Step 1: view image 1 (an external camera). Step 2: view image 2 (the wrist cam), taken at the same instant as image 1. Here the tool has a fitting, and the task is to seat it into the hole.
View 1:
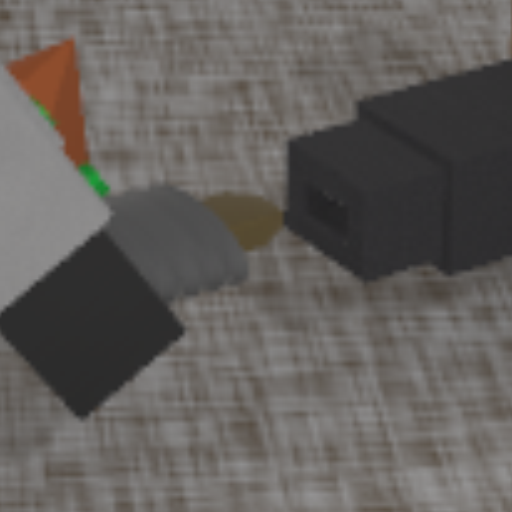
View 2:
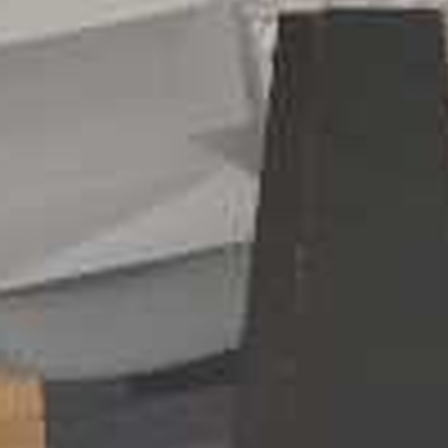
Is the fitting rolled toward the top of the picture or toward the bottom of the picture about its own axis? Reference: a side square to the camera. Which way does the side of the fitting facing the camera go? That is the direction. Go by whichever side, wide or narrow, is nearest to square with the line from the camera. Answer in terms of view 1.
Down
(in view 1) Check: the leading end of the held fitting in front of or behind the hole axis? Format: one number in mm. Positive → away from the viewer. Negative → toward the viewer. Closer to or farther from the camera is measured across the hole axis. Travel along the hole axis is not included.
0.8
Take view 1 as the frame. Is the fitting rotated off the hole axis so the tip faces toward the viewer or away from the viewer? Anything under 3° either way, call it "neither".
neither
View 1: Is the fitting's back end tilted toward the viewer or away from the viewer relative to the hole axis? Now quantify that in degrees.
0°
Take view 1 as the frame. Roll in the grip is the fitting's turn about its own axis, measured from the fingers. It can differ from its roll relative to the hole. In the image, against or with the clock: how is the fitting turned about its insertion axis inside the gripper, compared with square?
against the clock
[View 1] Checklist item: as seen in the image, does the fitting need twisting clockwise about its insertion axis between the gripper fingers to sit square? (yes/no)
Yes
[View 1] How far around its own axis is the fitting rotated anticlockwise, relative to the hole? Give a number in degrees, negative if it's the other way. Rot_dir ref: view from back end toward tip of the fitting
2
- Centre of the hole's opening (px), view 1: (323, 211)
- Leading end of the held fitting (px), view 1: (271, 211)
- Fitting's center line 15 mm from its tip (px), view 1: (182, 236)
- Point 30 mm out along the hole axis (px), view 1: (148, 263)
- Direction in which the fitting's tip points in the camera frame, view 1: [0.80, -0.17, 0.58]
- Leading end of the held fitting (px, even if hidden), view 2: (176, 341)
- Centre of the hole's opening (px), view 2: (171, 357)
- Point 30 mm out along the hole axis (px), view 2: (87, 231)
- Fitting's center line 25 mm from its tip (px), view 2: (110, 233)
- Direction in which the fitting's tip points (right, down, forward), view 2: [0.06, 0.44, 0.89]
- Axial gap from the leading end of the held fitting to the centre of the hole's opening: 8.1 mm
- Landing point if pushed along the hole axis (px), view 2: (195, 370)
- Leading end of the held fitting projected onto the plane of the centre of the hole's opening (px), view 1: (317, 198)
